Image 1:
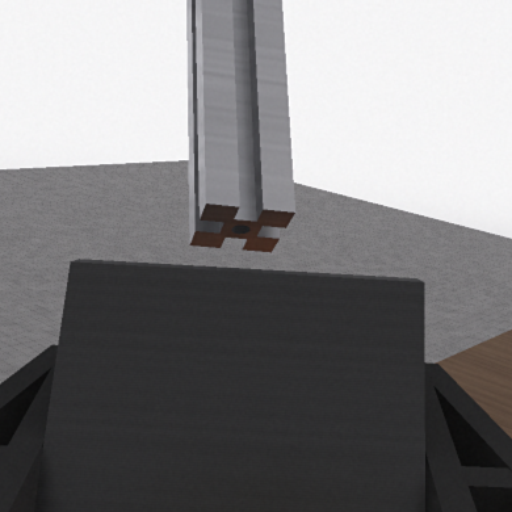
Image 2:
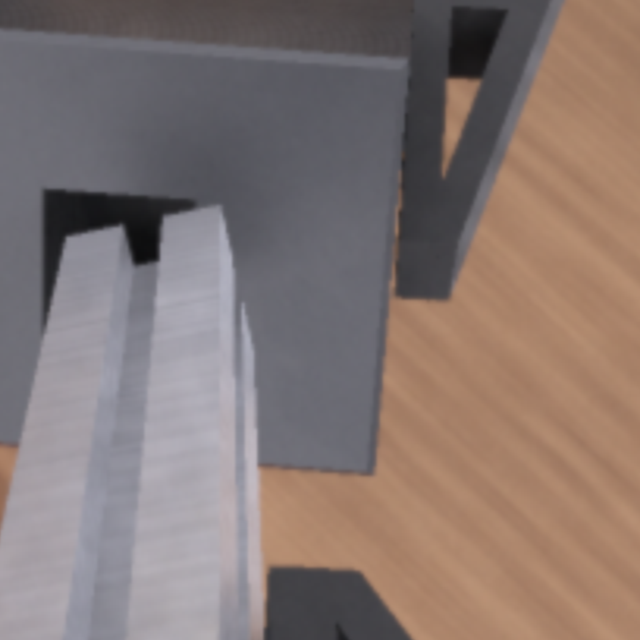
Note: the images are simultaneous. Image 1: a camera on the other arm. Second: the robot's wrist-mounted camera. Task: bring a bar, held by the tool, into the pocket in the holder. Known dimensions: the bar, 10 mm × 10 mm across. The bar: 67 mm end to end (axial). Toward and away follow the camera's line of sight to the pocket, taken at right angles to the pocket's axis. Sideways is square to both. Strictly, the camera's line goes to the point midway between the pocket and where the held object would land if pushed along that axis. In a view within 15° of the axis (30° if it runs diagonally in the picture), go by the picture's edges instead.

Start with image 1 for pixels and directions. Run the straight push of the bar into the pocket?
Not yet. Swing the bar's rear end 6° right, pivoting on its tip. Twist it 15° clockwise, as seen from its rear end. Shift the bar 4 mm right and 2 mm farther from the camera. Then guide it straight in.
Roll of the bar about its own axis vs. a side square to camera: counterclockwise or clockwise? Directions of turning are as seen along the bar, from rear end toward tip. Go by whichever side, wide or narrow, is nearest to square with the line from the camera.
counterclockwise
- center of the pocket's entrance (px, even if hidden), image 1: [273, 325]
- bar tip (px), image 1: [240, 229]
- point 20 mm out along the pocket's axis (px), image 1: [283, 169]
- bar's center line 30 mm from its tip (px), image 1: [232, 16]
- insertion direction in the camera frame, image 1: [-0.05, 0.95, -0.31]
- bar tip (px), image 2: [161, 294]
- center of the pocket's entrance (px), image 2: [117, 269]
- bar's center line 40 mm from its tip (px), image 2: [137, 593]
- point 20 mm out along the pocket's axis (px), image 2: [69, 371]
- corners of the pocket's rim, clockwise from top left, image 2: [42, 188], [196, 199], [191, 347], [42, 335]
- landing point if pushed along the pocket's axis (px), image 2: [181, 245]
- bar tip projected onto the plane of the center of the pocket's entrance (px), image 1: [234, 316]
